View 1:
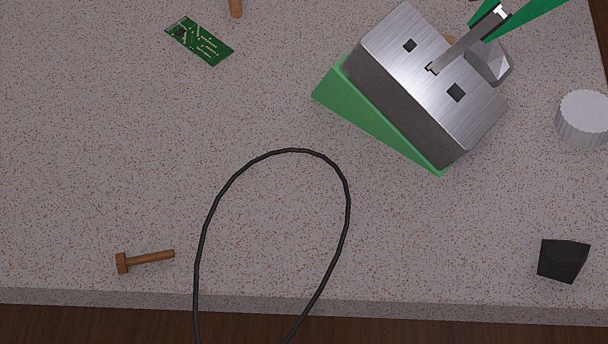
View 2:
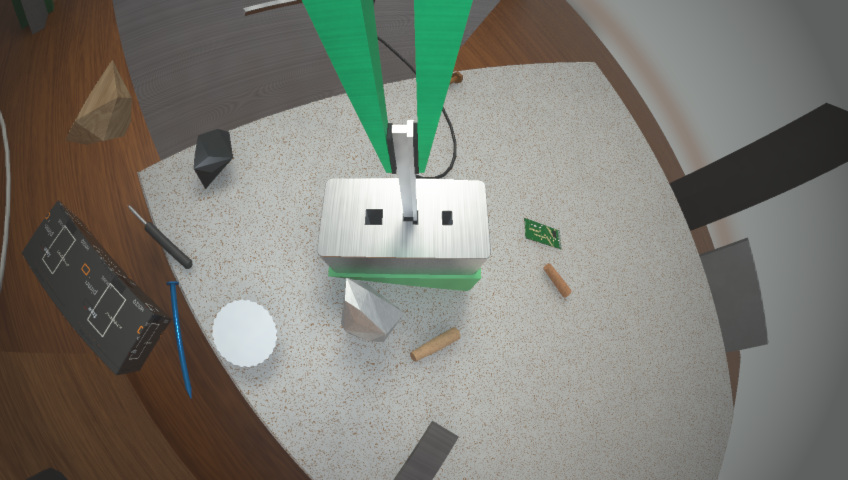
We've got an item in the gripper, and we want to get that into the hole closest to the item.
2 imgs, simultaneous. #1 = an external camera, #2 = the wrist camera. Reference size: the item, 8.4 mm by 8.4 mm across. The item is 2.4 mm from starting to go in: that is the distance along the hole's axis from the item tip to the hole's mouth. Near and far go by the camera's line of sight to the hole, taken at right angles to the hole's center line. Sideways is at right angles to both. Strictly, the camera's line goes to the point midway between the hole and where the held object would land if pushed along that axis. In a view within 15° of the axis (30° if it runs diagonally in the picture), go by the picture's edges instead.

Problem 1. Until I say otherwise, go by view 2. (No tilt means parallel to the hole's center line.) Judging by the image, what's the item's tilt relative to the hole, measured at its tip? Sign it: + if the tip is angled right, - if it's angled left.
2°
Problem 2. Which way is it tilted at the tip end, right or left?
right
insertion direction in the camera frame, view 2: [-0.04, 0.33, 0.94]
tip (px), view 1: (433, 68)
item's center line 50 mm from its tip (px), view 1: (470, 37)
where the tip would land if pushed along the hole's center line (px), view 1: (432, 70)
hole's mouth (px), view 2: (410, 217)
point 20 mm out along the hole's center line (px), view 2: (410, 203)
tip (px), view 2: (410, 214)
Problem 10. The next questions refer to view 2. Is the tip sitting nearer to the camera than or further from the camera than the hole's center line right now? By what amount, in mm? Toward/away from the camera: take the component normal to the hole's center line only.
further, 1.0 mm
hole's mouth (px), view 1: (433, 69)
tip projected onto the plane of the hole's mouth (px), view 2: (410, 215)
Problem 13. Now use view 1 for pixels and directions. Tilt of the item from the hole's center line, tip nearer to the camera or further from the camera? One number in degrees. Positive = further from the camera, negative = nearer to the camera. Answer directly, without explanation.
0
